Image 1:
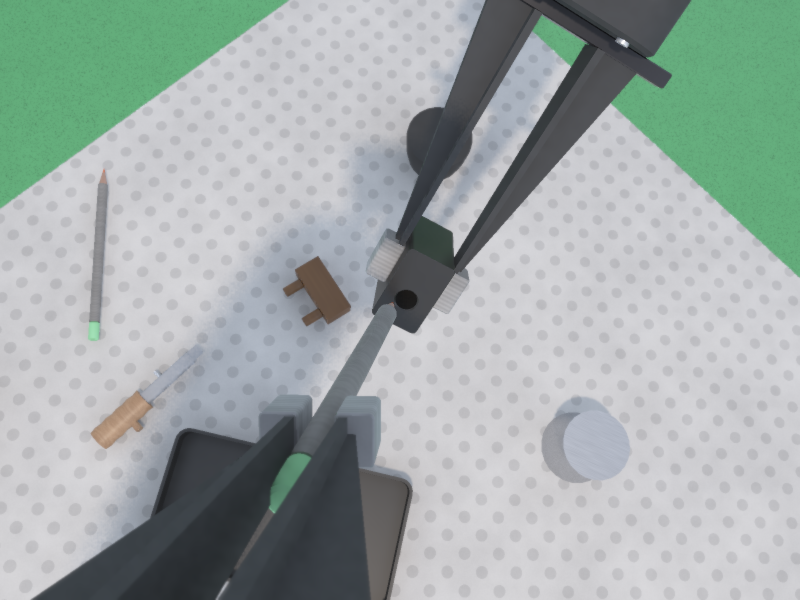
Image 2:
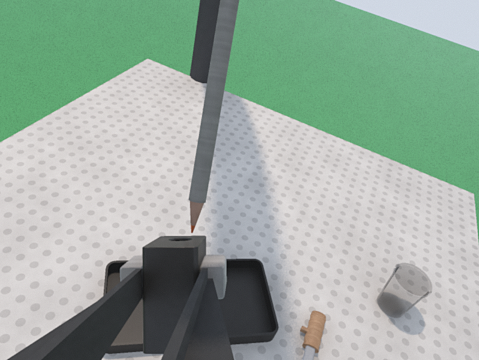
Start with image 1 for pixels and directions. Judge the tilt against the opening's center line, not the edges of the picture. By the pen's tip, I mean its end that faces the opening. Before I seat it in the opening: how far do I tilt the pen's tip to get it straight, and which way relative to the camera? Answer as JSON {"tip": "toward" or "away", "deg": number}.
{"tip": "toward", "deg": 12}
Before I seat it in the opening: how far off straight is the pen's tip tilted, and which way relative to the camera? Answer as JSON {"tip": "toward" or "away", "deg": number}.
{"tip": "away", "deg": 12}
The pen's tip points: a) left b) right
b
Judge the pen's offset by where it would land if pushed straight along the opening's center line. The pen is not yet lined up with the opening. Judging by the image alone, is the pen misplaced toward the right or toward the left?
Toward the left
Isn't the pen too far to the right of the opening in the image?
No
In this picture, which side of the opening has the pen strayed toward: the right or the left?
It has strayed toward the left.
